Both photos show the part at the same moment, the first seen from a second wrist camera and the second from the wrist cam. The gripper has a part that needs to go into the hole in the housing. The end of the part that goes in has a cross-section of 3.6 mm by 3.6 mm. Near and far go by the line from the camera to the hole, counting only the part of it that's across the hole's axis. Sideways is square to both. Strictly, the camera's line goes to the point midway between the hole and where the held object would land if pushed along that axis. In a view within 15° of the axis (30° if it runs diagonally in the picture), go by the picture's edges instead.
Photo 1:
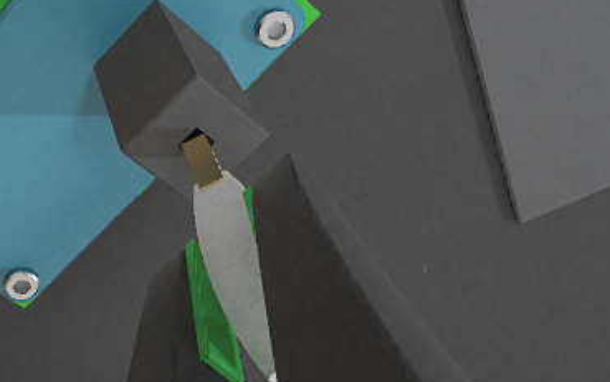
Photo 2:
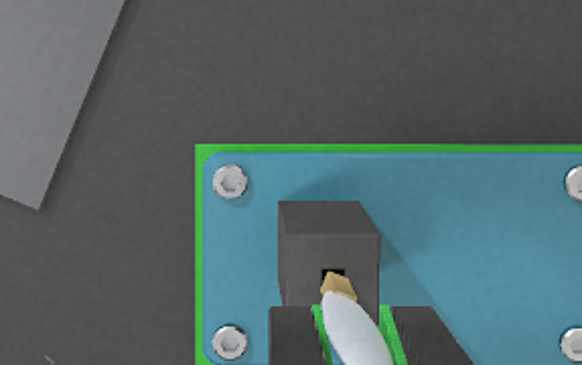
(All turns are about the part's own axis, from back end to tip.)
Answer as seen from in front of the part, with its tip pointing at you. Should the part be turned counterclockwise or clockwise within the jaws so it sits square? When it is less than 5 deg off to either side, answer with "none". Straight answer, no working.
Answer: clockwise
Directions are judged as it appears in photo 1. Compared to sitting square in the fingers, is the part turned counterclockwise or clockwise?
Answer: clockwise
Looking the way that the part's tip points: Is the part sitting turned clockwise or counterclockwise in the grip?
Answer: clockwise
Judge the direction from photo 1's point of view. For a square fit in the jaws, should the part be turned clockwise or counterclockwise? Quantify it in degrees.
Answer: counterclockwise, 21.5 deg
